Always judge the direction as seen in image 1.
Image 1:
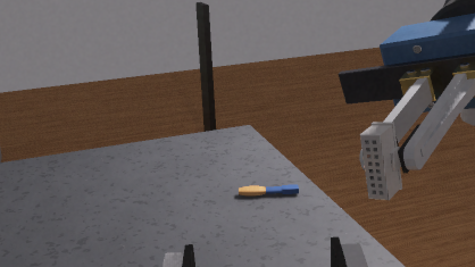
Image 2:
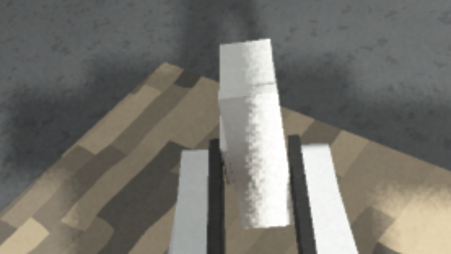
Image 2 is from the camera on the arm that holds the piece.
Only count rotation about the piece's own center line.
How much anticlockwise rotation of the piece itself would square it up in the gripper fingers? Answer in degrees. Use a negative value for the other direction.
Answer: 4
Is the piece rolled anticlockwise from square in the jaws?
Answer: No
